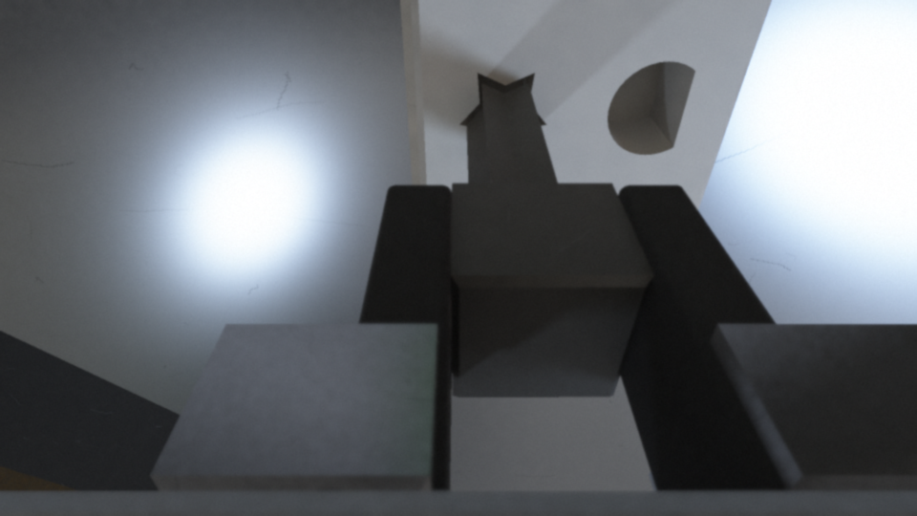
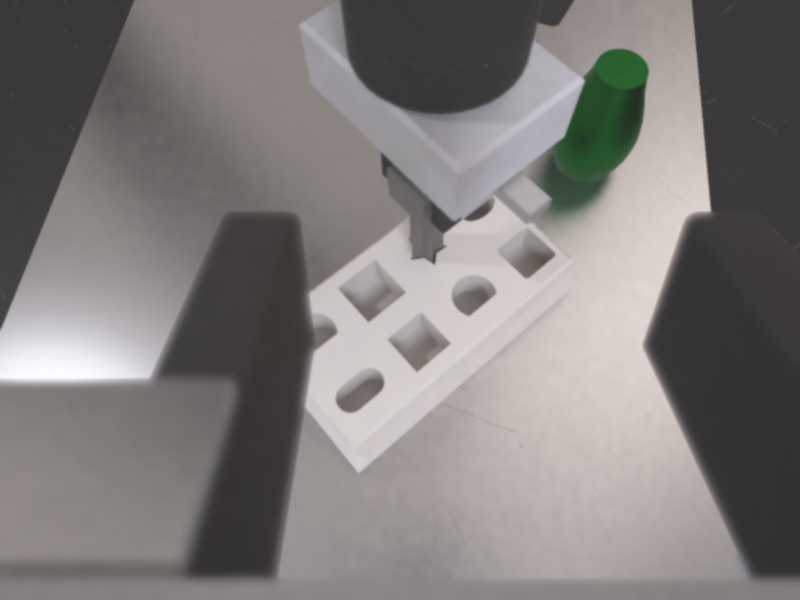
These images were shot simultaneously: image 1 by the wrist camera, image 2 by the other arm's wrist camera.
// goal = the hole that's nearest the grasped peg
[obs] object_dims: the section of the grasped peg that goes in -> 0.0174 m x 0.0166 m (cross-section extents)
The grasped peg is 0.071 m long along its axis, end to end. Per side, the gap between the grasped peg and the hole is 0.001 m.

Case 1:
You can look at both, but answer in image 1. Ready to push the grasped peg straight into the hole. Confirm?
Yes. It's lined up and straight, so guide it straight in.
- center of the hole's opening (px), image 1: (503, 111)
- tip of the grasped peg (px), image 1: (503, 114)
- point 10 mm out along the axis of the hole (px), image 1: (507, 128)
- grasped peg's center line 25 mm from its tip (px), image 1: (511, 166)
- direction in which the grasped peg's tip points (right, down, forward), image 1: [0.00, -0.64, 0.77]
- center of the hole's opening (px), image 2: (426, 247)
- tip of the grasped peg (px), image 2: (425, 247)
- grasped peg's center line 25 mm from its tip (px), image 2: (425, 224)
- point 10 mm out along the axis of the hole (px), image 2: (427, 238)
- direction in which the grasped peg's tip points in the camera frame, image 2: [0.03, 0.37, 0.93]
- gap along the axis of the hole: 0.4 mm
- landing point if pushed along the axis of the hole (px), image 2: (425, 248)
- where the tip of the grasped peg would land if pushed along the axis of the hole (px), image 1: (503, 113)

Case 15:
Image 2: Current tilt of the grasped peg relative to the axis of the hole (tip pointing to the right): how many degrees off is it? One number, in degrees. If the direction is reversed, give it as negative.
+1
